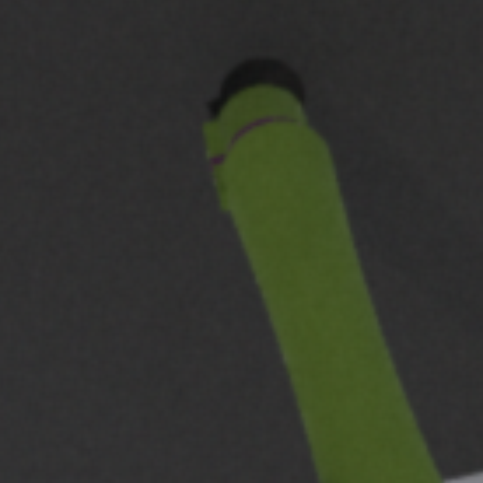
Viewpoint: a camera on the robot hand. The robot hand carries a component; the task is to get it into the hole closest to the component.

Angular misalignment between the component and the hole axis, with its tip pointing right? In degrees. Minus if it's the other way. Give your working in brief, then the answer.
Tip at (259, 121)
50 mm back along its center line: (356, 416)
If it were straight, that would be at (244, 373)
The difference has a component of 116.4 px right
At about 11.22 px/mm, that's 116.4 / 11.22 = 10.4 mm
Its rear end leans asin(10.4 / 50) = 12° that way, so its tip points left
Answer: -12
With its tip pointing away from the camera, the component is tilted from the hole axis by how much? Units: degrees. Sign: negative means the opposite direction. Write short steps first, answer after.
Tip at (259, 121)
50 mm back along its center line: (356, 416)
If it were straight, that would be at (244, 373)
The difference has a component of 47.4 px away from the camera
At about 8.91 px/mm, that's 47.4 / 8.91 = 5.3 mm
Its rear end leans asin(5.3 / 50) = 6° that way, so its tip points toward the camera
Answer: -6
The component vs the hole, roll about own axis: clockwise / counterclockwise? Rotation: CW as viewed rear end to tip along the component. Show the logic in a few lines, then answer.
Across its tip, its midline runs from (212, 130) to (306, 112)
Matched to the hole, that would run from (214, 137) to (305, 104)
So it's rolled about 11° clockwise
Answer: Clockwise
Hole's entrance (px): (262, 97)
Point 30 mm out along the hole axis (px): (253, 217)
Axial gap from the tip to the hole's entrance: 7.1 mm
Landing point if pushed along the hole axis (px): (261, 96)
